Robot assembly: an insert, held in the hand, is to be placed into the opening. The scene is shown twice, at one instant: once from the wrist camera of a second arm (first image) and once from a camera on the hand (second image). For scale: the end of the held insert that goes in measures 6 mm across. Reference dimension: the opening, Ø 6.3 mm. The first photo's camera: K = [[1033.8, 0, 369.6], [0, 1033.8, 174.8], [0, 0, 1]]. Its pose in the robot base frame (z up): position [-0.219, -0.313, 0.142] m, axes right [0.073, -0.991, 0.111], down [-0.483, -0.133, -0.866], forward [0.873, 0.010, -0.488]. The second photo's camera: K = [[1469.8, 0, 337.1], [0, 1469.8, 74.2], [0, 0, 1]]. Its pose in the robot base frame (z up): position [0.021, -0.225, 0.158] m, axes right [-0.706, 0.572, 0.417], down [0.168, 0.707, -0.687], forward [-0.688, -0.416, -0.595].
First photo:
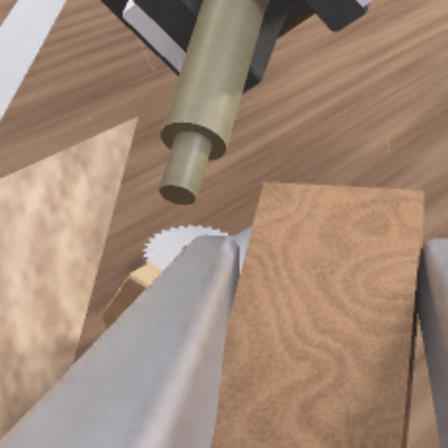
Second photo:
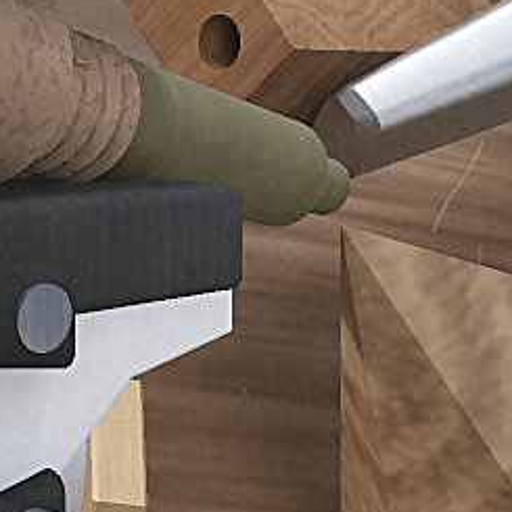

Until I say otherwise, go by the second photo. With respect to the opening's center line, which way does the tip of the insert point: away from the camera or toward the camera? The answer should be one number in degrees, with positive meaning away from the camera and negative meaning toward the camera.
10
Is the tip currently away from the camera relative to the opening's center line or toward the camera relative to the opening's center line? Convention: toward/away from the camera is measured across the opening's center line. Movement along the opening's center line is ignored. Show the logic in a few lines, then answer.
The second photo: tip at [325, 186], opening at [219, 42]
The first photo: tip at [177, 195], opening at [317, 221]
Let g be the gap along the axis, d the offset away from the second photo's camera, and s the offset downward in the second photo
s ≈ 16.1 mm
In the second photo it looks -11.6 mm out along the axis: 0.65 g + 0.76 d - 0.06 s = -11.6
In the first photo it looks -0.1 mm out along the axis: 0.72 g - 0.47 d - 0.51 s = -0.1
Solving: g = 1.4 mm, d = -15.2 mm
Answer: Toward
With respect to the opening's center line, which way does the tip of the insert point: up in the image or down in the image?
Down
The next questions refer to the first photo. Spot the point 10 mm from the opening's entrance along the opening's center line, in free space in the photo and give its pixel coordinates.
[325, 177]
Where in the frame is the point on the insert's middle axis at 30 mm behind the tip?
[221, 47]
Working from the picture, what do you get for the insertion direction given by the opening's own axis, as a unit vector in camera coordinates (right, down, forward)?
[-0.10, 0.67, -0.73]
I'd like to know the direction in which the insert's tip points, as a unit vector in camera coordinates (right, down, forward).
[-0.15, 0.83, -0.53]
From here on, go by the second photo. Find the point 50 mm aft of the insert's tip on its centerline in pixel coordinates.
[28, 94]
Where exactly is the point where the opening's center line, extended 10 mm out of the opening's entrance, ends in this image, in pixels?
[157, 40]
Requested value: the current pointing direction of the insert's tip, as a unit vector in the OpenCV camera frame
[0.44, 0.21, 0.87]
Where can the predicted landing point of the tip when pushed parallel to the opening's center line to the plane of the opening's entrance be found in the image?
[332, 186]
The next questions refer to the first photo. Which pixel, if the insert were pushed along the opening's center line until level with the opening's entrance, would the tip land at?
[175, 200]
